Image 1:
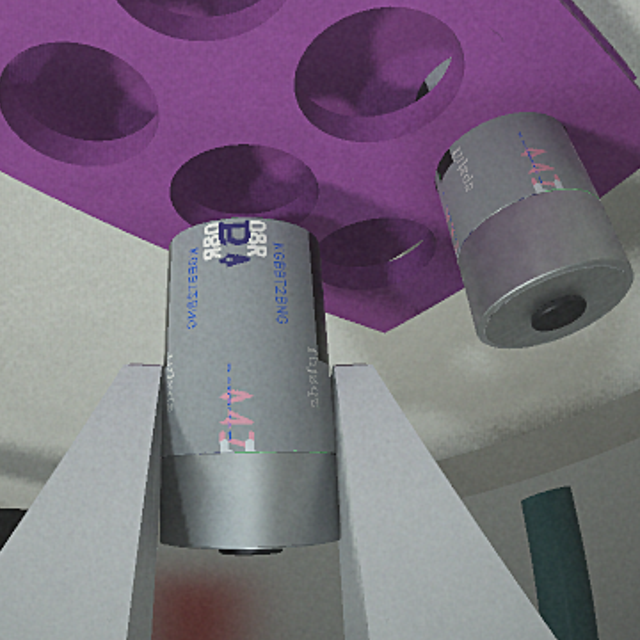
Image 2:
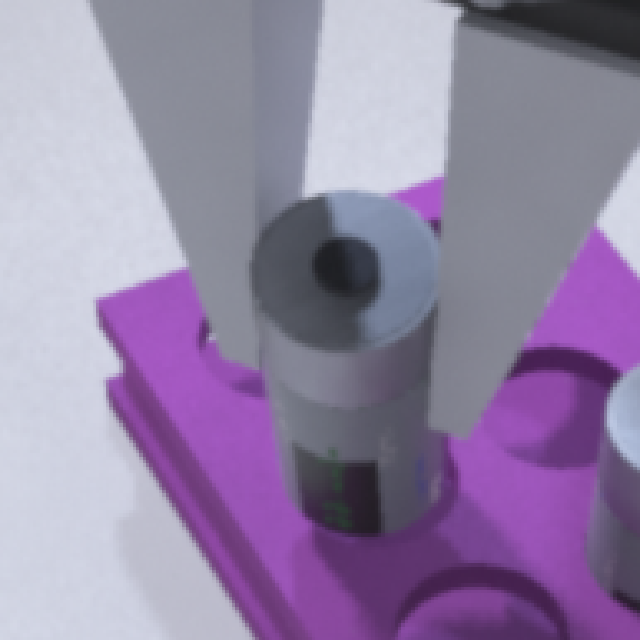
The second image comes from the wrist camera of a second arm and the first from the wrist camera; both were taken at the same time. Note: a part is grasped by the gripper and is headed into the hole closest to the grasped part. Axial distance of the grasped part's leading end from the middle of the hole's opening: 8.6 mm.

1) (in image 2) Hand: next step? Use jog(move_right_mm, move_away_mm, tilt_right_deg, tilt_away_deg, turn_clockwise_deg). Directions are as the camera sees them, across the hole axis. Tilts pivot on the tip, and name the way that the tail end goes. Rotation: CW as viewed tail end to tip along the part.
jog(1.8, 4.0, 3, 10, 0)
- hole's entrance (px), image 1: [244, 196]
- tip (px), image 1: [244, 249]
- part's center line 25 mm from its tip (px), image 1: [247, 390]
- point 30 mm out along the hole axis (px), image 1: [245, 349]
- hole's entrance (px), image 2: [375, 479]
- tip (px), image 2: [364, 463]
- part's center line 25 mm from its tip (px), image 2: [356, 372]
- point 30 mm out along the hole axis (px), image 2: [379, 346]
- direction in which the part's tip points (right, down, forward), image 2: [0.01, 0.42, 0.91]
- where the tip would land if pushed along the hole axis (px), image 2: [363, 499]
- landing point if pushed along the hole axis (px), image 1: [243, 211]
